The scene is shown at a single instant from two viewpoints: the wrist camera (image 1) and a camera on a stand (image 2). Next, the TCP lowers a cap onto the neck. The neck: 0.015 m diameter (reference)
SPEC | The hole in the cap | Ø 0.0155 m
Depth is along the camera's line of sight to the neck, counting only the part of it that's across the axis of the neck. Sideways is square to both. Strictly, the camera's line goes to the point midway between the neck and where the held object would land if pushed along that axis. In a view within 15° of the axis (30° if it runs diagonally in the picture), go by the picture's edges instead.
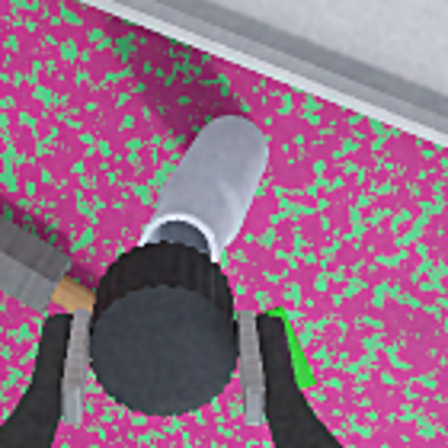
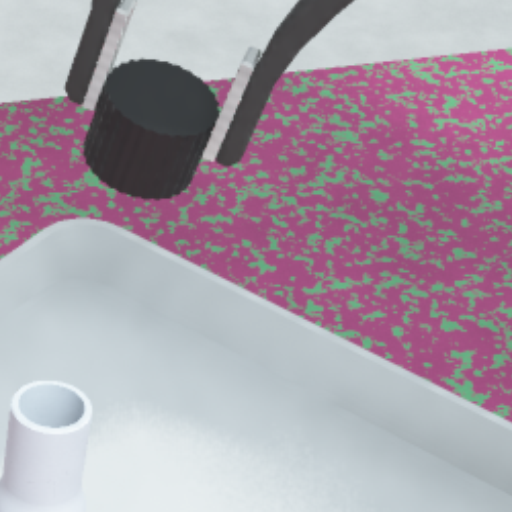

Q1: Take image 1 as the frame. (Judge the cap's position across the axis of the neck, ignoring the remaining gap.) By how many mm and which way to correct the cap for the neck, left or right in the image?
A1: 1.9 mm left
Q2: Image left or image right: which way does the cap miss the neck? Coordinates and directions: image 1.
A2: Image right
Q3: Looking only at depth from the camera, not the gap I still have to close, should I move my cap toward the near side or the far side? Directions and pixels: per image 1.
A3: Toward the far side.
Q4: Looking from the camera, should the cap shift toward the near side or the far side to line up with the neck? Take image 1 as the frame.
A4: Far side
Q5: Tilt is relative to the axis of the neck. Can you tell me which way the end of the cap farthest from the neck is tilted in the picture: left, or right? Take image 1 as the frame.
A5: Right
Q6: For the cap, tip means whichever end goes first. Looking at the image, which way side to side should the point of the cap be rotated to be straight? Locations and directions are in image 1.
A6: Right
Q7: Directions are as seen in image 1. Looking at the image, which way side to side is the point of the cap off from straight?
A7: Left
